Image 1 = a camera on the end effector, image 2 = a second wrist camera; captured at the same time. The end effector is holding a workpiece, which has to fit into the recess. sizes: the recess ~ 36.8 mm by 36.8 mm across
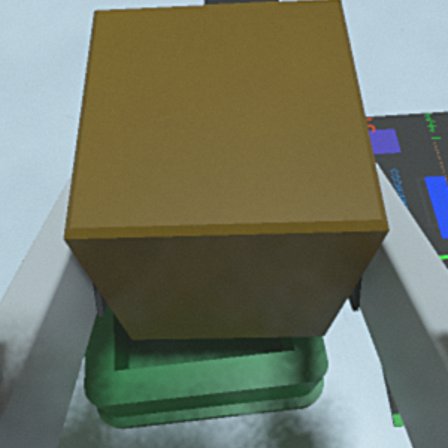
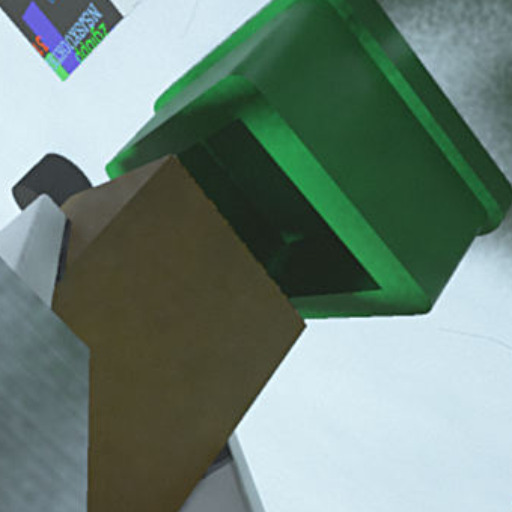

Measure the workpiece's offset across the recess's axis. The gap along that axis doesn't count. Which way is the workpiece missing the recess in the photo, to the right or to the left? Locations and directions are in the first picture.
It's missing it to the right.
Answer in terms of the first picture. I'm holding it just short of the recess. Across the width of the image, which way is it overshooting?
To the right.
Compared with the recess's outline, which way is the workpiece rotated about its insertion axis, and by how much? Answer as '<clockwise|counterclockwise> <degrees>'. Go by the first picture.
clockwise 5
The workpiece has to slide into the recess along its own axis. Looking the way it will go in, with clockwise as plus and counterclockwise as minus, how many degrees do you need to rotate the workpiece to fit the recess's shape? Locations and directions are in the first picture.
-5°
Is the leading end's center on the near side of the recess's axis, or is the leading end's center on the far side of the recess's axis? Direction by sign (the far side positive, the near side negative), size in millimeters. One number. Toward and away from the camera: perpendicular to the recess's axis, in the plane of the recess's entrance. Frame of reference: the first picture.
+0.1
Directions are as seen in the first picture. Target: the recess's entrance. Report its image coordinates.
(195, 273)
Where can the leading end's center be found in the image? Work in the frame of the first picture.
(224, 248)
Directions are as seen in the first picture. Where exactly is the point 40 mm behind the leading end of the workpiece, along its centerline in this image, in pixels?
(220, 141)
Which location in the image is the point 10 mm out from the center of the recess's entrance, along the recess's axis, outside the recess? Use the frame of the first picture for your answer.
(193, 257)
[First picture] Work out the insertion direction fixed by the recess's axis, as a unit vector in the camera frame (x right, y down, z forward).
[0.06, 0.53, 0.85]
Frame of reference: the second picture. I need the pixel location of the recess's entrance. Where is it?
(240, 228)
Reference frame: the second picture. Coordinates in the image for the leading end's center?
(178, 250)
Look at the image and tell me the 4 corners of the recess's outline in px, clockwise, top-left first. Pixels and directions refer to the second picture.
(131, 182), (239, 117), (383, 289), (240, 302)
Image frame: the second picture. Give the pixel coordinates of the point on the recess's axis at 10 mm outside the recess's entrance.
(210, 266)
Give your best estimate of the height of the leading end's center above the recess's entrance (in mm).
12.5 mm
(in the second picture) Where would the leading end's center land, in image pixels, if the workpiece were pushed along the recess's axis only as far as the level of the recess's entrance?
(217, 203)
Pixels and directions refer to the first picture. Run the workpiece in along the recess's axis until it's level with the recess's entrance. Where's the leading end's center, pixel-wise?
(225, 269)
